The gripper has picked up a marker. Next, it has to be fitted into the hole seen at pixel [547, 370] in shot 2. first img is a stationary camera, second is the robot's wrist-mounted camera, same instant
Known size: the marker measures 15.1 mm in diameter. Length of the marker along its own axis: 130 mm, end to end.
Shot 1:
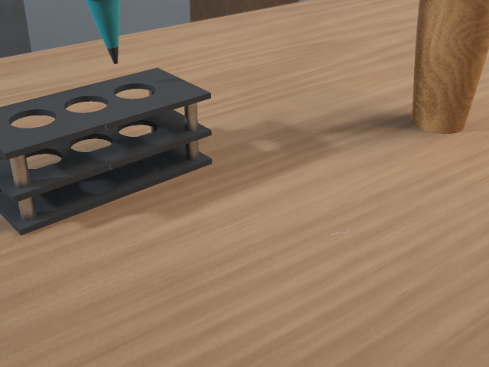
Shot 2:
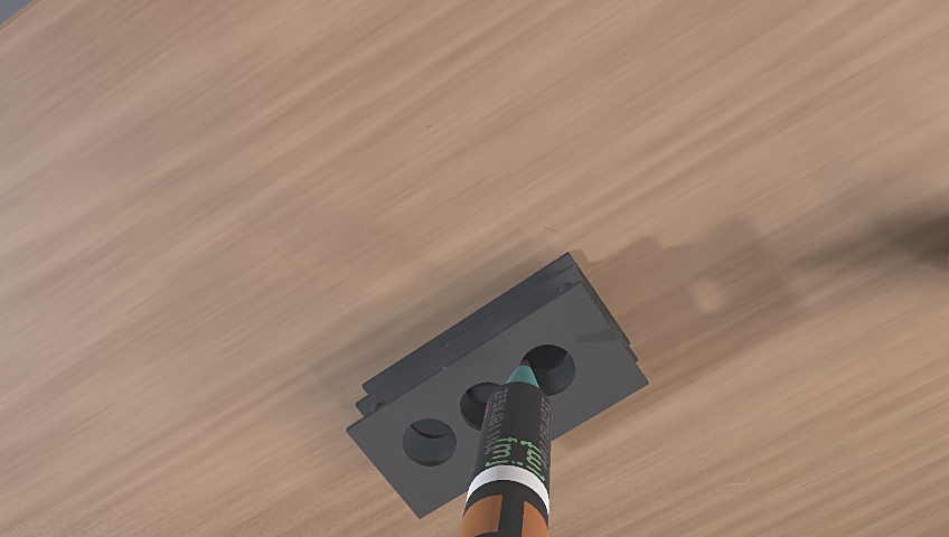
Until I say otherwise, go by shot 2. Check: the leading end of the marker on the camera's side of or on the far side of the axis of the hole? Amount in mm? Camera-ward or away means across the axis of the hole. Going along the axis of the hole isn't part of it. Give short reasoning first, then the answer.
Shot 2: leading end at (525, 362), hole at (547, 370)
Shot 1: leading end at (115, 63), hole at (134, 90)
Let g be the gap along the axis, d the offset away from shot 2's camera, and s the offset to the right in shot 2
s ≈ -5.6 mm
In shot 2 it looks -3.0 mm out along the axis: 0.44 g + 0.9 d + 0.03 s = -3.0
In shot 1 it looks 10.6 mm out along the axis: 0.93 g - 0.36 d + 0.03 s = 10.6
Solving: g = 8.7 mm, d = -7.4 mm
=> camera's side, 7.4 mm
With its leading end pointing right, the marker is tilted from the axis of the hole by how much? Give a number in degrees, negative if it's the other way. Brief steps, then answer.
Leading end at (525, 362)
50 mm back along its center line: (511, 469)
If it were straight, that would be at (537, 469)
The difference has a component of 25.1 px left
At about 5.03 px/mm, that's 25.1 / 5.03 = 5.0 mm
Its rear end leans asin(5.0 / 50) = 6° that way, so its leading end points right
=> 6
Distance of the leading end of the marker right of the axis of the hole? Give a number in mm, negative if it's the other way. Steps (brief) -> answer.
Leading end at (525, 362), hole at (547, 370)
Gap along the axis ≈ 8.7 mm
Pushed straight in, it lands at (523, 349)
Its miss has a component of 20.4 px left
Scale that way ≈ 3.63 px/mm
Offset = 20.4 / 3.63 = 5.6 mm
=> -5.6
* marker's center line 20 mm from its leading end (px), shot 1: (105, 10)
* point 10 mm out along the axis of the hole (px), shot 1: (132, 65)
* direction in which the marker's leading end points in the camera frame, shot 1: [0.09, 0.86, 0.51]
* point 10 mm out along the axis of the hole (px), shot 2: (550, 387)
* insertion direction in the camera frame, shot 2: [0.02, -0.30, 0.95]
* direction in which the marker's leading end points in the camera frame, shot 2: [0.12, -0.30, 0.95]
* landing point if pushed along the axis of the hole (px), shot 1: (117, 85)
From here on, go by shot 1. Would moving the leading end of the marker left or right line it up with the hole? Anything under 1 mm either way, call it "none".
right
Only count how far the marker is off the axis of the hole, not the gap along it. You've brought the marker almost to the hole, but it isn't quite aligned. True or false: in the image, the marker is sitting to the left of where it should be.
True
